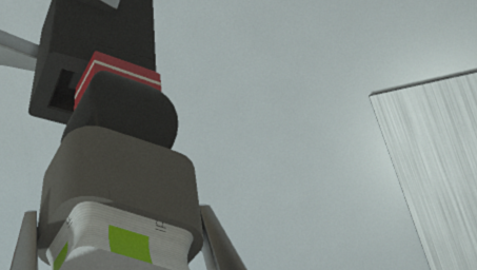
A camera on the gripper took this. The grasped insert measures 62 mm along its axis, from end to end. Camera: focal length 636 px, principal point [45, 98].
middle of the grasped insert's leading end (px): [117, 79]
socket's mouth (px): [90, 98]
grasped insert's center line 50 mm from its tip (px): [117, 237]
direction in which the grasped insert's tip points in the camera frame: [0.09, -0.65, 0.75]
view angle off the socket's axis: 43.3 degrees
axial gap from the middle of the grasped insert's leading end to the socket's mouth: 0.14 cm
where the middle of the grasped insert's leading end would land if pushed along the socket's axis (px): [117, 75]
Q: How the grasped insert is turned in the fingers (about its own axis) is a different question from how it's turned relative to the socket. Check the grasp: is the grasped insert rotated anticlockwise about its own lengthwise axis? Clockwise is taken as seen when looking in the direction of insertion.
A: no
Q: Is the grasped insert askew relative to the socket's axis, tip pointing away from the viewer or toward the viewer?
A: away
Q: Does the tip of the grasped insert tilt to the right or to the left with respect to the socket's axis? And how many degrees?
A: left, 0.7 degrees
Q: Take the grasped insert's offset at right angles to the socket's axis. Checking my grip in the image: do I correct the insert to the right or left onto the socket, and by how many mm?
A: Left, 6.9 mm
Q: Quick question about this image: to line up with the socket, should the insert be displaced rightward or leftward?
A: It should be displaced leftward.
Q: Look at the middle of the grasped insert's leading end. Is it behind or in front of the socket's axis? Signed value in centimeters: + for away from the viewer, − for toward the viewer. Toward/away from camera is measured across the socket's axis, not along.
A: -0.85
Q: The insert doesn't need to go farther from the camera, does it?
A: Yes, it does.
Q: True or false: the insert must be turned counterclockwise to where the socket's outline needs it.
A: True
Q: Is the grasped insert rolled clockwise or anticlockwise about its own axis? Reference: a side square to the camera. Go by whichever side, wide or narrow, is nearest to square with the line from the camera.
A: clockwise
